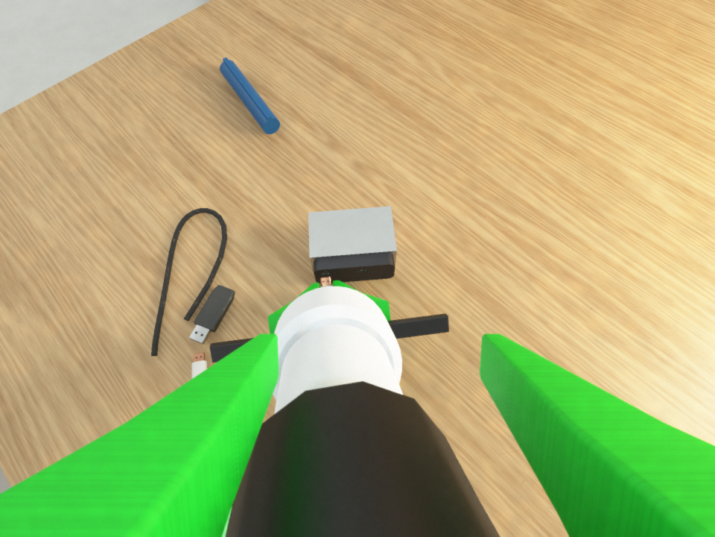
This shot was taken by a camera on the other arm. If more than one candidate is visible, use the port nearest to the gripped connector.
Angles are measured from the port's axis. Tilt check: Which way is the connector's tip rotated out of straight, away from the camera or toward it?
The tip is rotated 20° toward the camera.
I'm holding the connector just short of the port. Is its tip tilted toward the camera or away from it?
Toward the camera.
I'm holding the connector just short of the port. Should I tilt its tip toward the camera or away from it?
Away from the camera.
